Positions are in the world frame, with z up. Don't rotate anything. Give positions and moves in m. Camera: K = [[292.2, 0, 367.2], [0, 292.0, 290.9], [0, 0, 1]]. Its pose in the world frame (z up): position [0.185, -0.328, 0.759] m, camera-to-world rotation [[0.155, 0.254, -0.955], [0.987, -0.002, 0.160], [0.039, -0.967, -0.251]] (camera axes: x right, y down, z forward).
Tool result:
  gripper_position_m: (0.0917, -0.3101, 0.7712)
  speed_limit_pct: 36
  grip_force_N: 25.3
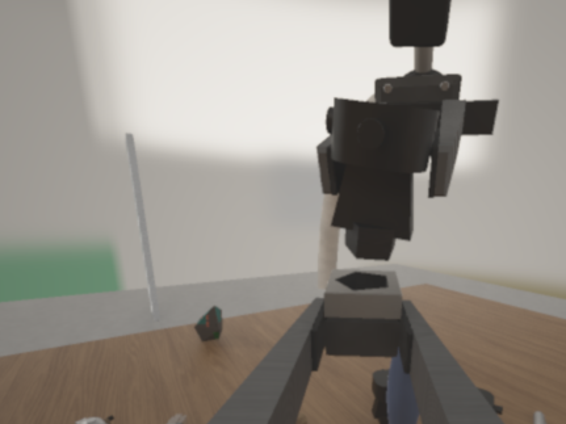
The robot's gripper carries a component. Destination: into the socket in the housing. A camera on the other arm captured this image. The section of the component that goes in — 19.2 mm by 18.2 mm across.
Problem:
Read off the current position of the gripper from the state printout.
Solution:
(0.0917, -0.3101, 0.7712)

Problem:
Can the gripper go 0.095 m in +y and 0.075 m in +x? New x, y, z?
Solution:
(0.1667, -0.2151, 0.7712)
